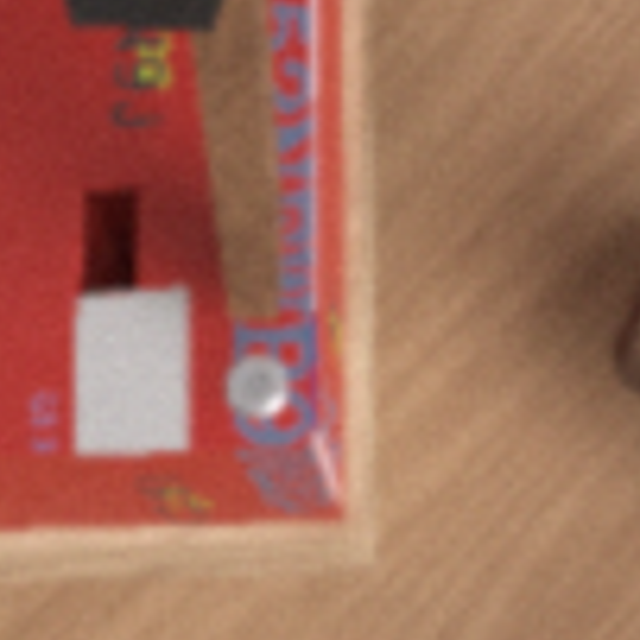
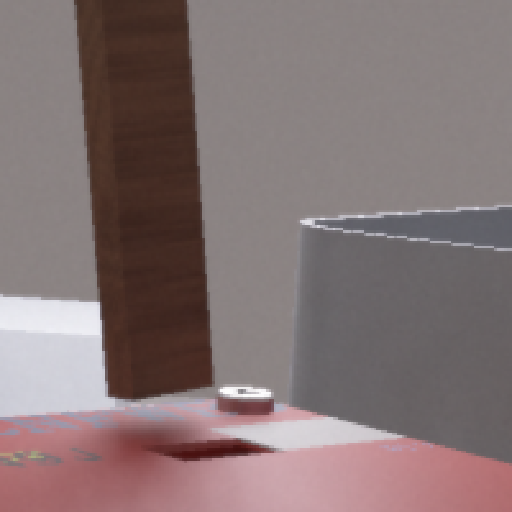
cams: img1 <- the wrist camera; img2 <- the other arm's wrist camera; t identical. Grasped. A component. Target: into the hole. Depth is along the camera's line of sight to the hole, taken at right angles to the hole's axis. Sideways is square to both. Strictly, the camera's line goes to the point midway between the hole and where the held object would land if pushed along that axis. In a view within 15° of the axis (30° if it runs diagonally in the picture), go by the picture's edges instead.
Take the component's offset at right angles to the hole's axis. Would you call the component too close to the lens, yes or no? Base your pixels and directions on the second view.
No
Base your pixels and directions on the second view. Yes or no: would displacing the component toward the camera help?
Yes
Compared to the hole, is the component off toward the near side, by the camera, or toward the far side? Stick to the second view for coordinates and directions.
Toward the far side, 14.8 mm.
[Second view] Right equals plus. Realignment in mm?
5.1 mm
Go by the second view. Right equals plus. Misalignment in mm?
-5.1 mm
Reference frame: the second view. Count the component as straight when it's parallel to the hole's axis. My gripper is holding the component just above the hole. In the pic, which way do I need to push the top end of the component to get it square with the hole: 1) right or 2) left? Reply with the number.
1
